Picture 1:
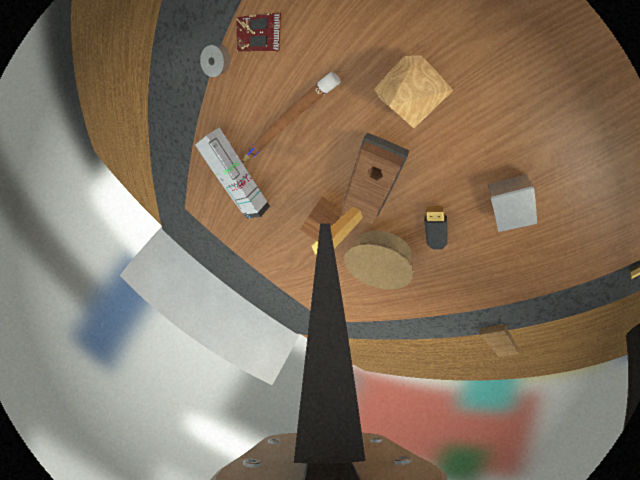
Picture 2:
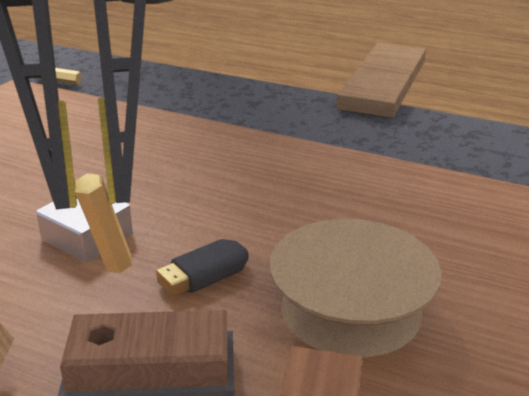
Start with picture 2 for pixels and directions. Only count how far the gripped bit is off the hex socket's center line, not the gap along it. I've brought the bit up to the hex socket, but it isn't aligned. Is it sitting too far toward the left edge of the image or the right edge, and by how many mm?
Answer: The right edge, 9.6 mm
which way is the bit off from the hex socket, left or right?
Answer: right
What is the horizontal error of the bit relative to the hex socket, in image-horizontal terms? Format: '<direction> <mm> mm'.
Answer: right 9.6 mm
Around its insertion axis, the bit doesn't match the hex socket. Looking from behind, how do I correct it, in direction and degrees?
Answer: Clockwise by 9°
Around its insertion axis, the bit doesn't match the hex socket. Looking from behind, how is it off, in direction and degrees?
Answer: Counter-clockwise by 9°
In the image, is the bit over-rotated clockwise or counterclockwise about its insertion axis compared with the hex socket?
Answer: counterclockwise
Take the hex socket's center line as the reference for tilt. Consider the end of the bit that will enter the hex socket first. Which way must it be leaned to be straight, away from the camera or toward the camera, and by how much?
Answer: Toward the camera, 9°
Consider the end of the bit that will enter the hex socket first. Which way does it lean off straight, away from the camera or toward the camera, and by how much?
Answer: Away from the camera, 9°
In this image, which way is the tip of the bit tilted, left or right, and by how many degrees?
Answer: Right, 10 degrees
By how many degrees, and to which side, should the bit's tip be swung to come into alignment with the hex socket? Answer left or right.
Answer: 10 degrees, left
